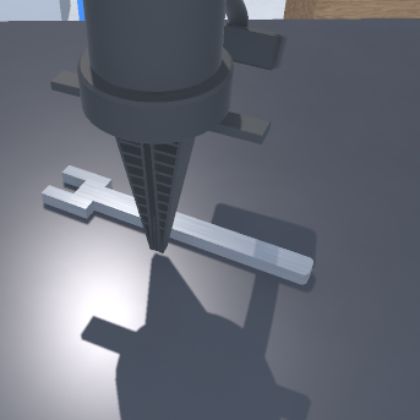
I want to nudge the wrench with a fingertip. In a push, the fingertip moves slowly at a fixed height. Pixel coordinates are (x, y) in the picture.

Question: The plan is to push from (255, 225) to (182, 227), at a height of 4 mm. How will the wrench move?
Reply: It slides, and turns clockwise by about 5° (seen from above).
